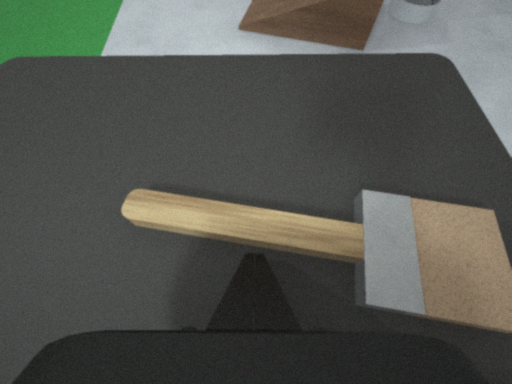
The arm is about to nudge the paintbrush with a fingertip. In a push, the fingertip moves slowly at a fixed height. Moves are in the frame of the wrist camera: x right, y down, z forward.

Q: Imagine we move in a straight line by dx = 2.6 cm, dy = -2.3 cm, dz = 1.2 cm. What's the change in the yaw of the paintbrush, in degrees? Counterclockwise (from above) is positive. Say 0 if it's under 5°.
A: -16

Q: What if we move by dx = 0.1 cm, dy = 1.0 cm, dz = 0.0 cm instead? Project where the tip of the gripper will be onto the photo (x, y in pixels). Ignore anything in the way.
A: (257, 276)

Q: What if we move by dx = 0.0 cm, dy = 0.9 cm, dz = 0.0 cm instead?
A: (254, 273)

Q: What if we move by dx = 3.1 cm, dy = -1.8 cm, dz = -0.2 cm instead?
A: (316, 221)
